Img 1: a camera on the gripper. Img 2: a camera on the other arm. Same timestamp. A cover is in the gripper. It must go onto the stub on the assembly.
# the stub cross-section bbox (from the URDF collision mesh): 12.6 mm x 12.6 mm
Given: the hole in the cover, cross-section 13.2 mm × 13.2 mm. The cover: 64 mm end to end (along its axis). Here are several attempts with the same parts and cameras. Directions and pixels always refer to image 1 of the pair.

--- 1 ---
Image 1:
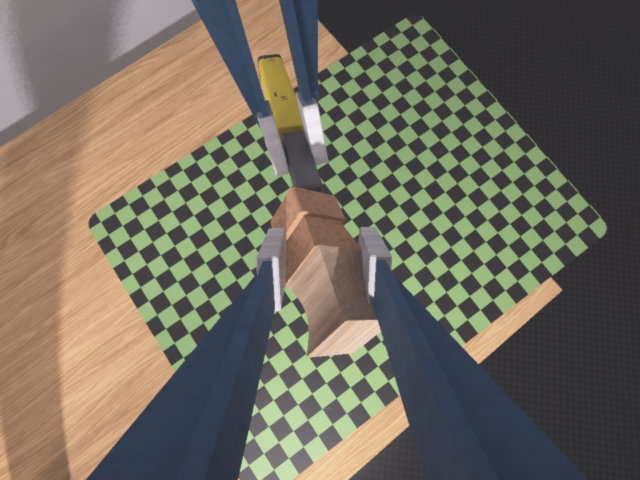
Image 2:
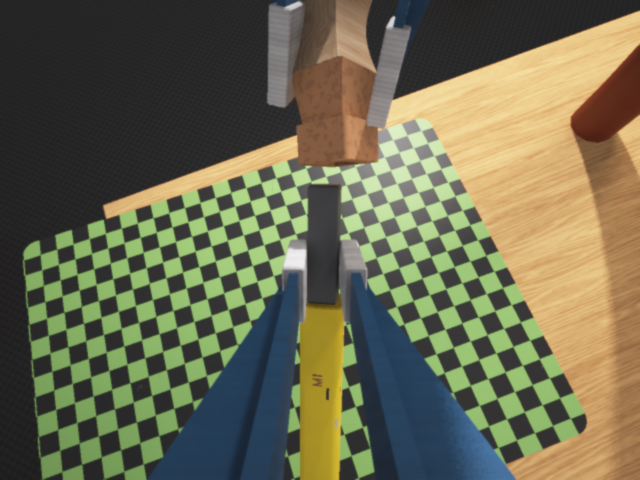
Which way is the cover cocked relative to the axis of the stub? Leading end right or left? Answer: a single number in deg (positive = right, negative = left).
-3
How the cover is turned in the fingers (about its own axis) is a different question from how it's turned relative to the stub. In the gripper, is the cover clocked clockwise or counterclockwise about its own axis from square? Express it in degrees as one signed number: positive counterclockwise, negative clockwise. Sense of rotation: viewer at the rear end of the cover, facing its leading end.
-31
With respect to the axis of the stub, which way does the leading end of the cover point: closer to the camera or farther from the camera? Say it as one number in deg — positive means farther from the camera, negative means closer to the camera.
-5
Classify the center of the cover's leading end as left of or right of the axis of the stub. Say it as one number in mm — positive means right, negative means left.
-5.2
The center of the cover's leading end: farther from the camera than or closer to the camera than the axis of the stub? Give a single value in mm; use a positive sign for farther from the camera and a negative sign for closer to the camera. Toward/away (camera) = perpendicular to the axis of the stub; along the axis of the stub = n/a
-1.0
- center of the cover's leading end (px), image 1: [302, 209]

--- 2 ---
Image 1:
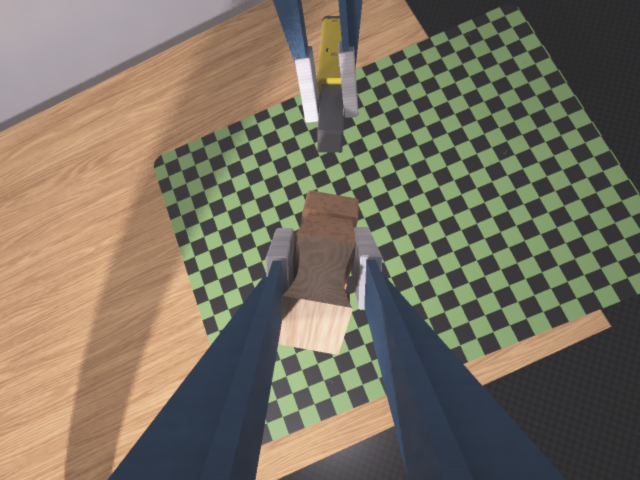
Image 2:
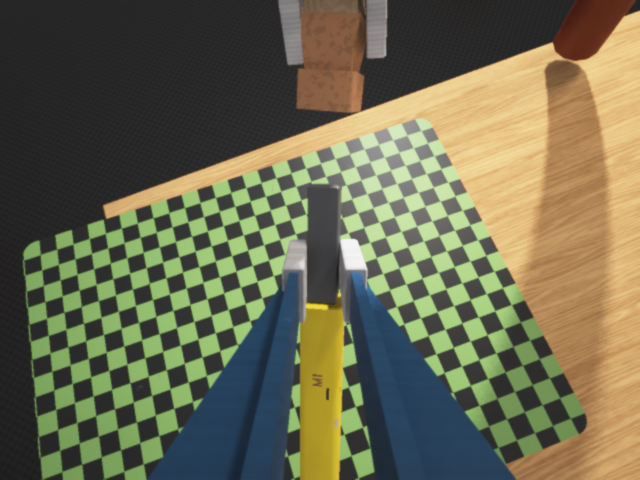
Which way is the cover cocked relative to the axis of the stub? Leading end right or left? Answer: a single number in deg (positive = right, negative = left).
+4
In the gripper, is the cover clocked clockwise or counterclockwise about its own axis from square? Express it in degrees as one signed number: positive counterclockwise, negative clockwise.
-8
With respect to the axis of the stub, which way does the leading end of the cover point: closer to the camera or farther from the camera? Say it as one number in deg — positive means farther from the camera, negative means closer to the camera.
+10
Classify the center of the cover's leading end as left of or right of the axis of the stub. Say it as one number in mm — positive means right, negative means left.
+0.9
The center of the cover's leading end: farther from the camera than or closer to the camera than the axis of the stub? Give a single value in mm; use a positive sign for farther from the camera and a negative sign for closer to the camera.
+18.7
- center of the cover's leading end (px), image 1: [329, 214]
